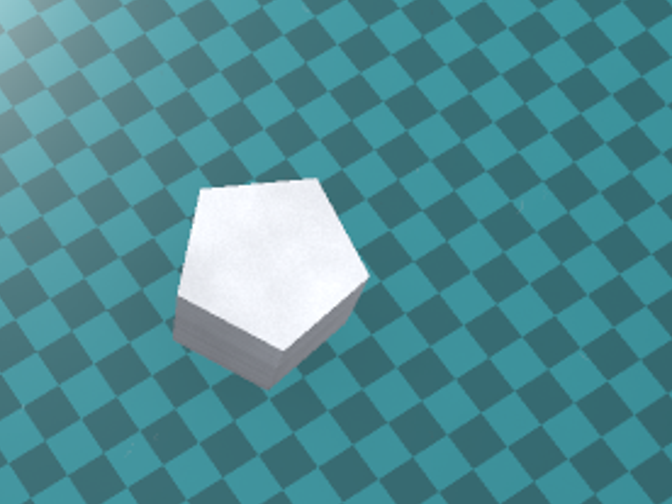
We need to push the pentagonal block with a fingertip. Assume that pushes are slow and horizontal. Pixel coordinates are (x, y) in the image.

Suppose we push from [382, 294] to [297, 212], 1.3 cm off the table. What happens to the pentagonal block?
It slides, and turns counterclockwise by about 40° (seen from above).
